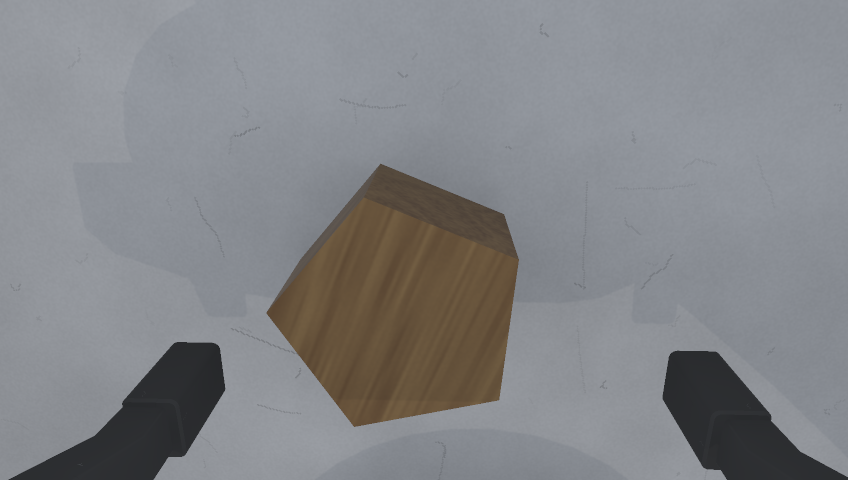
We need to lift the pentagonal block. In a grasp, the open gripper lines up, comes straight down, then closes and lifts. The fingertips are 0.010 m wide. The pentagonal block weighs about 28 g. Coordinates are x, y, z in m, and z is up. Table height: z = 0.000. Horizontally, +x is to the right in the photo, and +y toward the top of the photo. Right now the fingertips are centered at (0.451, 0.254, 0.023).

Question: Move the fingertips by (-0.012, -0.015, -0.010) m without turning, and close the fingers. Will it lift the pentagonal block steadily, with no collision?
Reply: No

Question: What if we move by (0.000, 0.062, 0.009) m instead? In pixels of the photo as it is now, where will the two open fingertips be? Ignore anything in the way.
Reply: (159, 72) and (739, 74)

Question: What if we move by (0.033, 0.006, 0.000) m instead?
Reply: (374, 344) and (831, 352)

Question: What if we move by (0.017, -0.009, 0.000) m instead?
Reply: (306, 402) and (741, 411)

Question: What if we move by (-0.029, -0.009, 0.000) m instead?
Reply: (101, 400) and (526, 408)
